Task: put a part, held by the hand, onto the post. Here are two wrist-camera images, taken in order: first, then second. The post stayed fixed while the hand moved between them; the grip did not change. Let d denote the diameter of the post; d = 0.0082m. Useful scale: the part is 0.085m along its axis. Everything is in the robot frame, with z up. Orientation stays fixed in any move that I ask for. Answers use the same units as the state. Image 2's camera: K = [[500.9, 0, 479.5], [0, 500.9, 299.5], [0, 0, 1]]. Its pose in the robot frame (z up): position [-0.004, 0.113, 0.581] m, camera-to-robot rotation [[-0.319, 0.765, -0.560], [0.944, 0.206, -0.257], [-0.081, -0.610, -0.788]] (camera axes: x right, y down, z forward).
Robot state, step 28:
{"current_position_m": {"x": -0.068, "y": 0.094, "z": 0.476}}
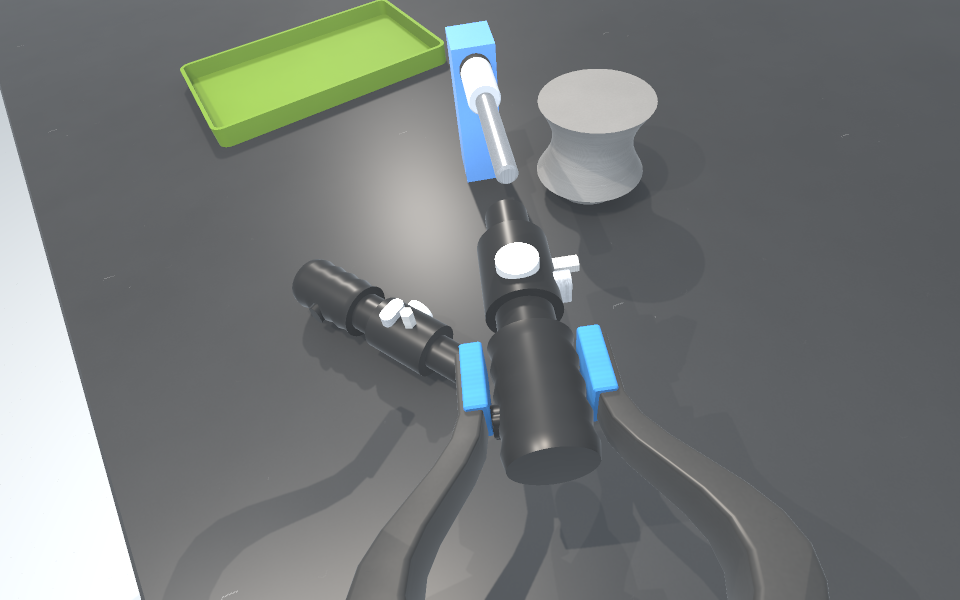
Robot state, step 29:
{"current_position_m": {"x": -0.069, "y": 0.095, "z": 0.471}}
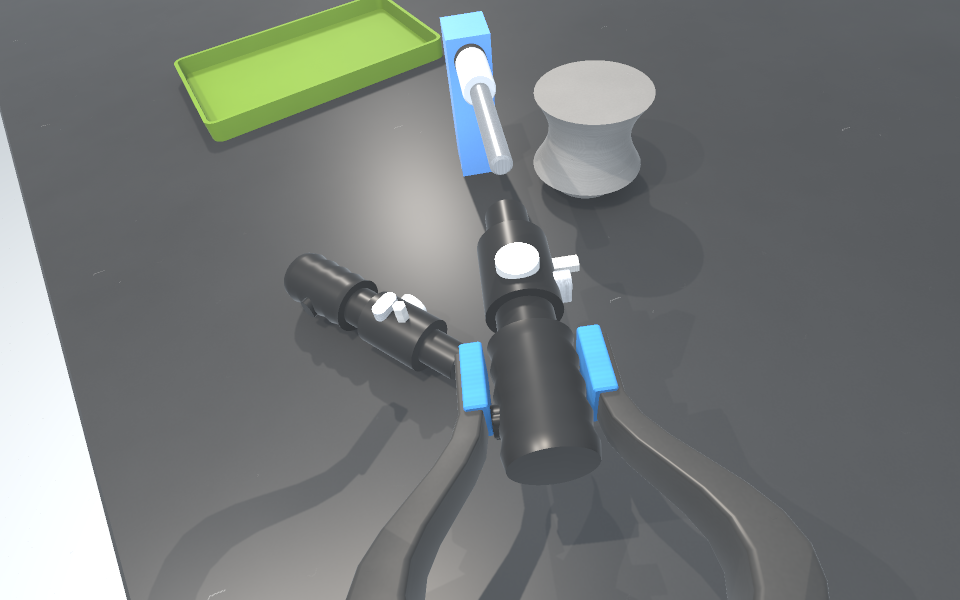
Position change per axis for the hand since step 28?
{"x": -0.001, "y": 0.001, "z": -0.005}

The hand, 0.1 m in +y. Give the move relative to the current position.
{"x": 0.000, "y": 0.100, "z": 0.000}

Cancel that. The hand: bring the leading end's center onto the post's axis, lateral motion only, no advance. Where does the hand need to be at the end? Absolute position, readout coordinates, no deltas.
{"x": -0.070, "y": 0.097, "z": 0.475}
